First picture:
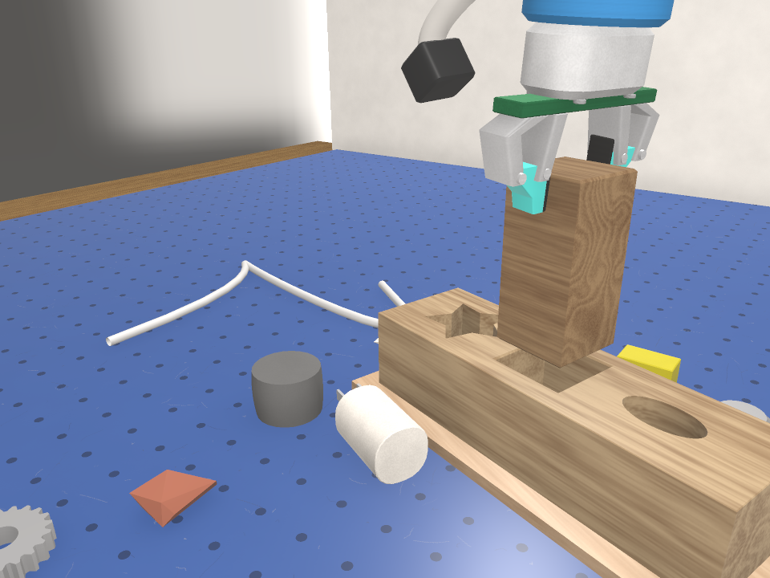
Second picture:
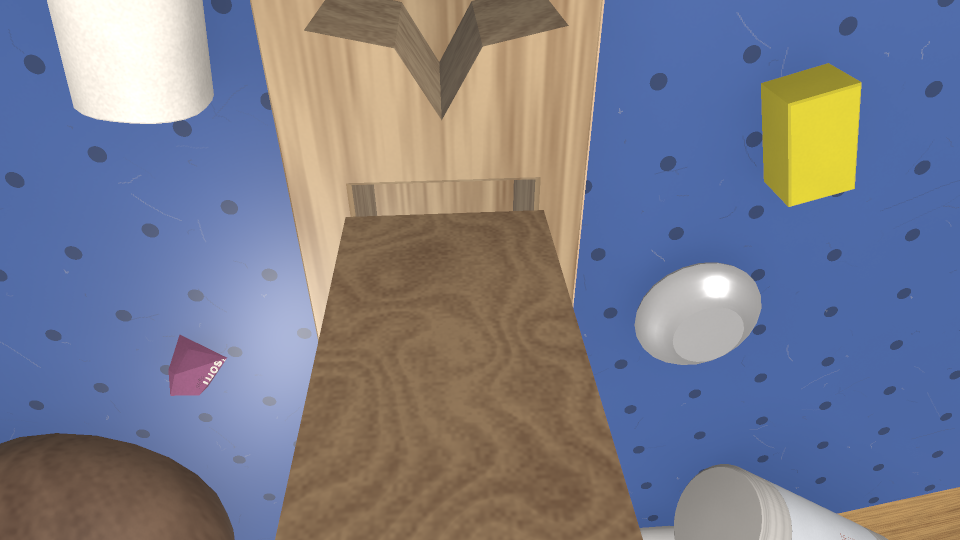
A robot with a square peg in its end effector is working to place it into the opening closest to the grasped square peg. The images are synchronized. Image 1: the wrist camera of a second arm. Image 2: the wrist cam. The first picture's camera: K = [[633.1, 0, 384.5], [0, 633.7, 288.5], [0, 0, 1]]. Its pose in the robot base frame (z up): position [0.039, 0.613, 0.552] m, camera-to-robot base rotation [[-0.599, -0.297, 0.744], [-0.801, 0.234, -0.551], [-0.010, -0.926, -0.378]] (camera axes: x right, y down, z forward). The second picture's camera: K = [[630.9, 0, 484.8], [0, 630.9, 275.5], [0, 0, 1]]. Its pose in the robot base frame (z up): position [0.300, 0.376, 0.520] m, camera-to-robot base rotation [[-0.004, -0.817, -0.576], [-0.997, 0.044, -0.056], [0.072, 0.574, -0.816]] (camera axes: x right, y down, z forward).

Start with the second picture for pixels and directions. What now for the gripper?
It's lined up and straight, so guide it straight in.
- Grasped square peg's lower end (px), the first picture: (554, 342)
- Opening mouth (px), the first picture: (552, 362)
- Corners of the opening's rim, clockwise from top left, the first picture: (495, 358), (547, 337), (610, 365), (557, 391)
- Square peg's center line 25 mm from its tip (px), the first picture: (558, 296)
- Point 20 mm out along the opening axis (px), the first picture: (555, 326)
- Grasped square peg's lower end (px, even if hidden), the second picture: (448, 289)
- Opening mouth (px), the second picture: (447, 261)
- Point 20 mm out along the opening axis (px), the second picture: (449, 313)
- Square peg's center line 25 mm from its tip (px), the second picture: (451, 367)
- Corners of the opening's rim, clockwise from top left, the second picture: (351, 187), (536, 181), (528, 323), (370, 330)
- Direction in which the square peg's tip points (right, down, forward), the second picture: [-0.07, -0.57, 0.82]
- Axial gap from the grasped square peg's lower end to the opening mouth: 11 mm
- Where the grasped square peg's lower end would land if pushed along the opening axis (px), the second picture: (447, 261)
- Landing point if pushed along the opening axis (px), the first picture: (552, 362)
